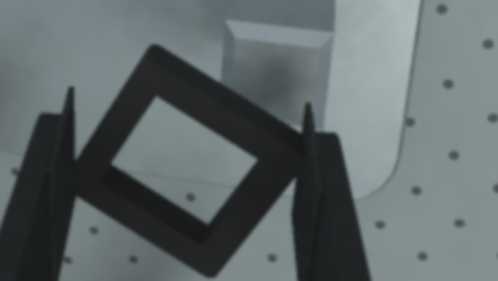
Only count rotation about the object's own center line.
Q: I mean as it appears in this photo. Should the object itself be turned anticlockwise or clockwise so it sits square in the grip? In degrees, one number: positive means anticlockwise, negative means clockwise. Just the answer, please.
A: 27

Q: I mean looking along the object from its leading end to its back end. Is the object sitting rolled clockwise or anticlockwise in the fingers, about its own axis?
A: Anticlockwise
